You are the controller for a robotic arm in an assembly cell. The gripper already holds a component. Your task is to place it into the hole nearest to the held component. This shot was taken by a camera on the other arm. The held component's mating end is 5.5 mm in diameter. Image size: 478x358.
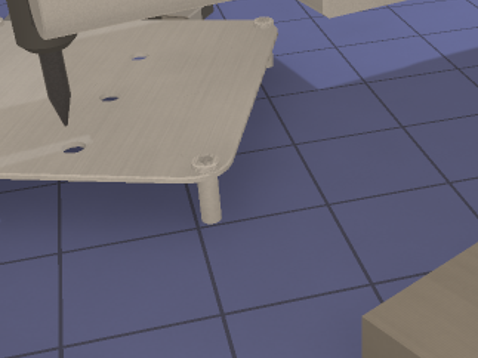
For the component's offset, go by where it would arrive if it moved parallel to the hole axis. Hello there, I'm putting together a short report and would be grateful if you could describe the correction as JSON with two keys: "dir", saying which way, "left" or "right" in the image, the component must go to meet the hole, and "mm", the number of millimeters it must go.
{"dir": "right", "mm": 0.8}
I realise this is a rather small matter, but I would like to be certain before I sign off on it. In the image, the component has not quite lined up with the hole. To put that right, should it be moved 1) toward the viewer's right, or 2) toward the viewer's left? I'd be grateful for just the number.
1
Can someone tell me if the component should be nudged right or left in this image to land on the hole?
It should be nudged right.
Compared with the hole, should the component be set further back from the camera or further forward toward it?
Further back
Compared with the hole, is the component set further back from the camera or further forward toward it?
Further forward
